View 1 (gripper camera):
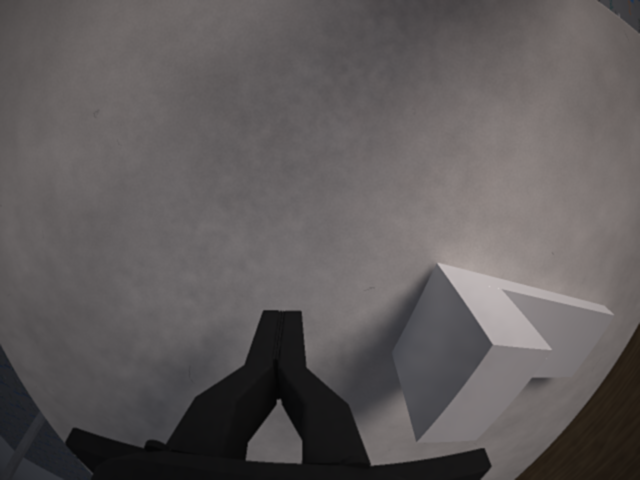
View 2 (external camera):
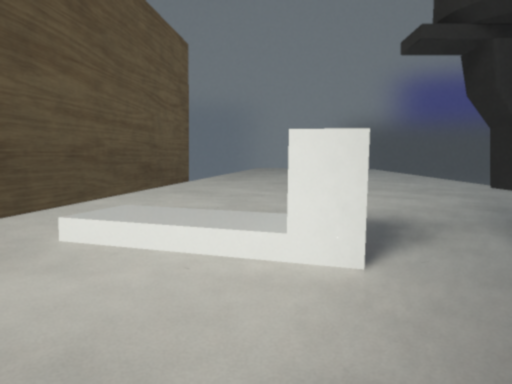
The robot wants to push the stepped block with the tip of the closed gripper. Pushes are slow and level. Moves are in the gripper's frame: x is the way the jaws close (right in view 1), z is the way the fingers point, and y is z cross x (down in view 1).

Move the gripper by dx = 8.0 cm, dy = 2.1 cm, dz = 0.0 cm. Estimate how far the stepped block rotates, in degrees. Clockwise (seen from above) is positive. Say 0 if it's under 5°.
0

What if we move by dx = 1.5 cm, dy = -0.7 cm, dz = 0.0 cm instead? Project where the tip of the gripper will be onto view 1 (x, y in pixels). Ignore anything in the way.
(326, 316)

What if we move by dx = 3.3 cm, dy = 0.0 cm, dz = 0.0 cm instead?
(377, 331)
